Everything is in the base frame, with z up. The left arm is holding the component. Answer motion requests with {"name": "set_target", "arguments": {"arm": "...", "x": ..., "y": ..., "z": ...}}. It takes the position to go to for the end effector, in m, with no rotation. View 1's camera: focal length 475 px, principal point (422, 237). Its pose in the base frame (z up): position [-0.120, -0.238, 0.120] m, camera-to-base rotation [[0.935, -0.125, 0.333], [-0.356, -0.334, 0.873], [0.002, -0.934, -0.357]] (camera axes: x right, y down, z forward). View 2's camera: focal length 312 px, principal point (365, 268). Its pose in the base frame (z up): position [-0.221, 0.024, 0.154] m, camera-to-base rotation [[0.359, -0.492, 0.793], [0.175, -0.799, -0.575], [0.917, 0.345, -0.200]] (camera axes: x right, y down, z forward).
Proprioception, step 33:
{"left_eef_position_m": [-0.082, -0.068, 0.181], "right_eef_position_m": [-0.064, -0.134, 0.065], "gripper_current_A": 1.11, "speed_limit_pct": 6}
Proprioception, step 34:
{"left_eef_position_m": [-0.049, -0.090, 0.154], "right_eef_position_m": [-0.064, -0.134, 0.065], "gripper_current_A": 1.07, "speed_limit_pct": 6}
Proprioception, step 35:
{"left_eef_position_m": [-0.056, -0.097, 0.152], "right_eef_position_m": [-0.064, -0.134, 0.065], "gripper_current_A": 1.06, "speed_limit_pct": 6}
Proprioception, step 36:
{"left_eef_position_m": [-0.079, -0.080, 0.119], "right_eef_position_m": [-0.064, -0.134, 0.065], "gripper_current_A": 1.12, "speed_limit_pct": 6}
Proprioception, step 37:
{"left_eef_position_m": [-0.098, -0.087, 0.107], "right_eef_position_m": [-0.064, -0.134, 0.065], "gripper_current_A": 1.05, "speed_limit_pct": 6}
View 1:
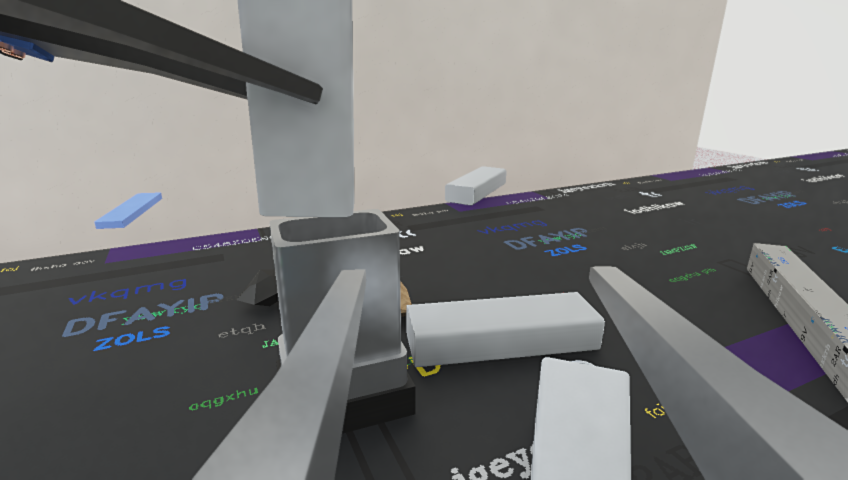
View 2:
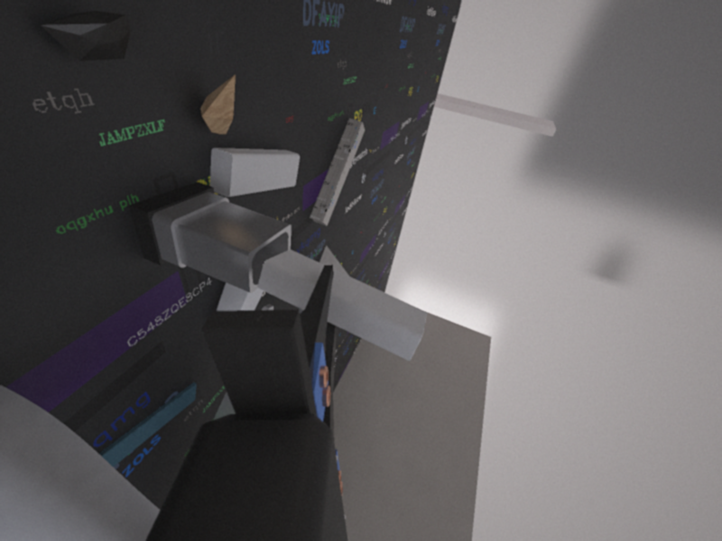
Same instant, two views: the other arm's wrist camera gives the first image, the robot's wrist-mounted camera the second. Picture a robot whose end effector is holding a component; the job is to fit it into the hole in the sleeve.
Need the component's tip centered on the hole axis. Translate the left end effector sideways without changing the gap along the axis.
{"name": "set_target", "arguments": {"arm": "left", "x": -0.091, "y": -0.087, "z": 0.107}}
